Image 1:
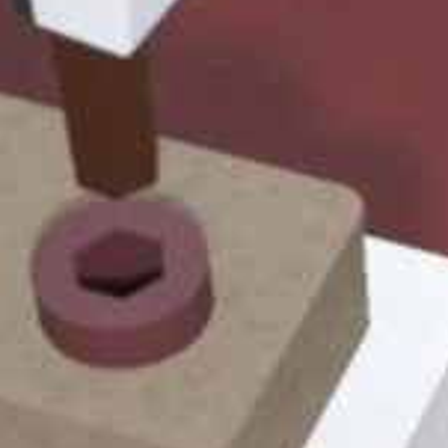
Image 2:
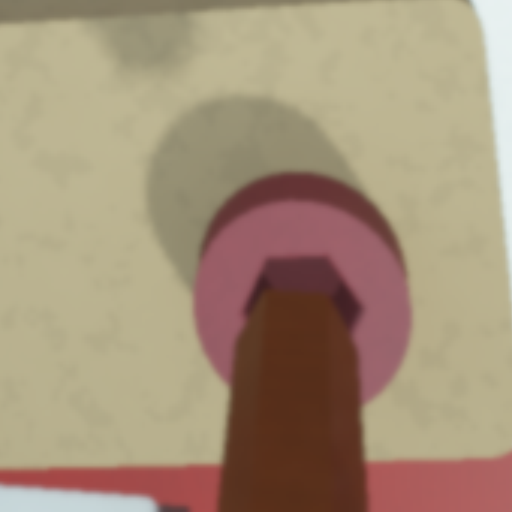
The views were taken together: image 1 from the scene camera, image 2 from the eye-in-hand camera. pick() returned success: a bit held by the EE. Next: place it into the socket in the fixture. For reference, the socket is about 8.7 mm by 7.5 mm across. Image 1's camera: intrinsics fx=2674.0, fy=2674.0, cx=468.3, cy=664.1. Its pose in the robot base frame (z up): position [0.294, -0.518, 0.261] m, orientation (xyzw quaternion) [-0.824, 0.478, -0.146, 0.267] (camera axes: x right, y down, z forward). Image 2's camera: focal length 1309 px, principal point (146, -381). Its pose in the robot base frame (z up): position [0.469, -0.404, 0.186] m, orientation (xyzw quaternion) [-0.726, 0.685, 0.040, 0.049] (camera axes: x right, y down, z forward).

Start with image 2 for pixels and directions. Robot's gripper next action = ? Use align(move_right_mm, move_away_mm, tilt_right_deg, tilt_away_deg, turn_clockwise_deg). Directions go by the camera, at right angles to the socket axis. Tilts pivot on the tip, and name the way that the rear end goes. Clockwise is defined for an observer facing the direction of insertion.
align(0.3, 2.4, 0, 0, -6)
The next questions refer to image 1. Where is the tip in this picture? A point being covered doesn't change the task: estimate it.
(118, 172)
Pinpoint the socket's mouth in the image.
(118, 262)
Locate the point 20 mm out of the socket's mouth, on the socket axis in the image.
(89, 91)
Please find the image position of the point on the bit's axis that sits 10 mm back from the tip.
(104, 84)
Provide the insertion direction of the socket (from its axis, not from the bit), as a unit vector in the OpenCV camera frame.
[0.01, 0.58, 0.81]
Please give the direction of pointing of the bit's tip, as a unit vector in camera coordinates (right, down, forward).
[0.01, 0.58, 0.81]
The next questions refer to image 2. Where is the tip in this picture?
(296, 340)
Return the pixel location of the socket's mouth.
(301, 310)
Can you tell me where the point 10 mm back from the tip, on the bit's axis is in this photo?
(294, 432)
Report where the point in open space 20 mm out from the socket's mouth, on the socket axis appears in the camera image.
(298, 488)
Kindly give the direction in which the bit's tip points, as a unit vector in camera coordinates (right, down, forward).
[0.13, 0.02, 0.99]
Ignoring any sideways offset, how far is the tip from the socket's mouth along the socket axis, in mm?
8.7 mm
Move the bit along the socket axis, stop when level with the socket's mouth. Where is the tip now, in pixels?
(297, 277)
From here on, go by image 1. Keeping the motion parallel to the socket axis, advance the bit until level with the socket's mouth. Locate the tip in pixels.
(130, 243)
